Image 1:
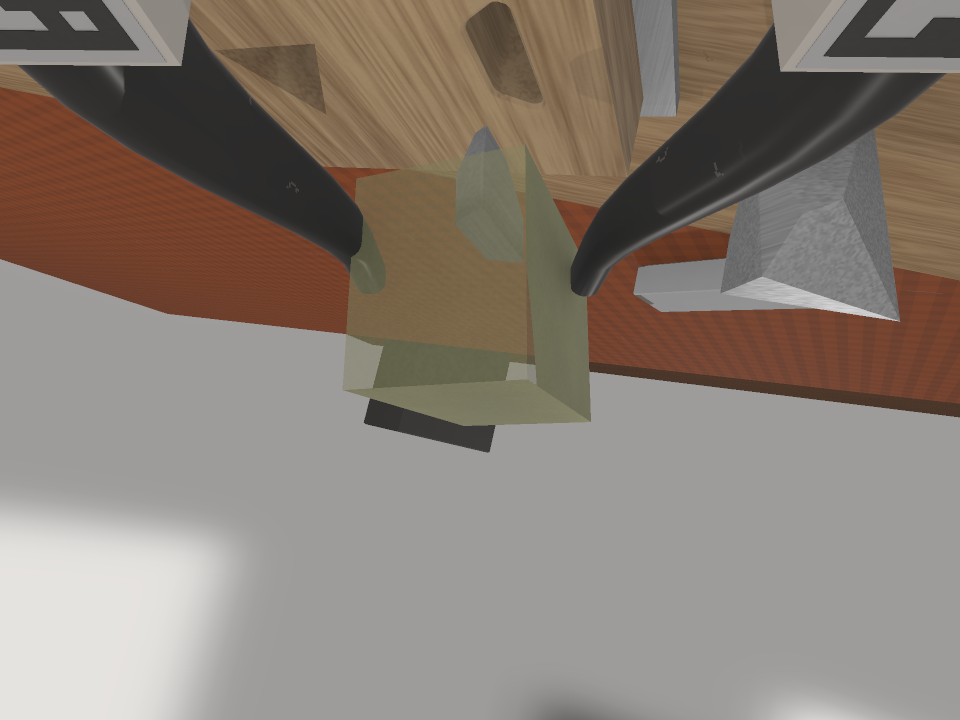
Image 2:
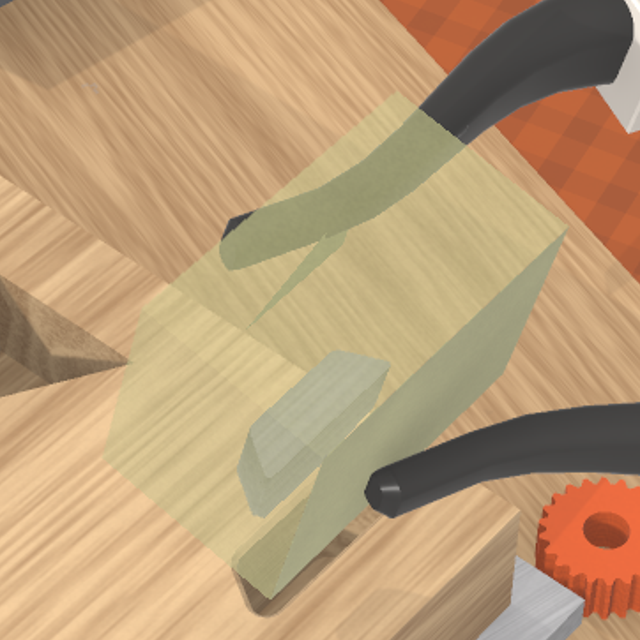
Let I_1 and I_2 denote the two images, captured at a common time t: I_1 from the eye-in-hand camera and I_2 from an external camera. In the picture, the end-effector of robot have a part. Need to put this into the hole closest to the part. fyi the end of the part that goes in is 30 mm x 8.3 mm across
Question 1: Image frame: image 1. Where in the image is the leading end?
(489, 144)

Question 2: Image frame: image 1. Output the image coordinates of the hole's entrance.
(502, 62)

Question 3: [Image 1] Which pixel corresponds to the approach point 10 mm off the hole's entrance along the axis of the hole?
(493, 100)

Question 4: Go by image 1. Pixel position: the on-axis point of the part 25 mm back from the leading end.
(488, 242)

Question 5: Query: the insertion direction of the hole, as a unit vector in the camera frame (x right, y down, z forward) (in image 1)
[0.22, -0.96, 0.16]

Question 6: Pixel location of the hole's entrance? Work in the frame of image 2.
(307, 536)

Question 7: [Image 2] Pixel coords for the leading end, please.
(283, 483)

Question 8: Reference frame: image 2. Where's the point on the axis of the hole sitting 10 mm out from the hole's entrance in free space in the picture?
(308, 498)

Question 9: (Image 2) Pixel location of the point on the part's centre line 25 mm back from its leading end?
(312, 402)

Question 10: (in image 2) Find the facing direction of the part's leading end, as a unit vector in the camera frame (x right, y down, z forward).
[-0.24, 0.58, 0.78]

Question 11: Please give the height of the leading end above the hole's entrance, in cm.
1.80 cm

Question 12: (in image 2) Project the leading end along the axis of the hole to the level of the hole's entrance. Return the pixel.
(281, 552)

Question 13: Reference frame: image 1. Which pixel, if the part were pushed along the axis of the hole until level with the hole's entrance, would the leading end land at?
(505, 77)

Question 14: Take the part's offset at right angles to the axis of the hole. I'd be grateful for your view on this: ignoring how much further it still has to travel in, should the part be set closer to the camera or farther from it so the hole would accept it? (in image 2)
farther

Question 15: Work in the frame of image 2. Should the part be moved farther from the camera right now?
Yes

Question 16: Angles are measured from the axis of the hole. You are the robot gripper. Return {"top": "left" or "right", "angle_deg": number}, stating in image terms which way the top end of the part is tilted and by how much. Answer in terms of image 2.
{"top": "right", "angle_deg": 10}

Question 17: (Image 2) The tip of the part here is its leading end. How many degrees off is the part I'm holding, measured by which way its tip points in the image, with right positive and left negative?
-10°

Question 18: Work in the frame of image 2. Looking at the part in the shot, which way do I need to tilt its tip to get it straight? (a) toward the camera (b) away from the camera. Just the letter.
a

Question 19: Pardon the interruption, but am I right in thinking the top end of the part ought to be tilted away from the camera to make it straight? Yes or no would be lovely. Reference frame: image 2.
Yes

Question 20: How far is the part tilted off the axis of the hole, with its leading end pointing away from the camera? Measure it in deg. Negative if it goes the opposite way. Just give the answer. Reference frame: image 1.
5
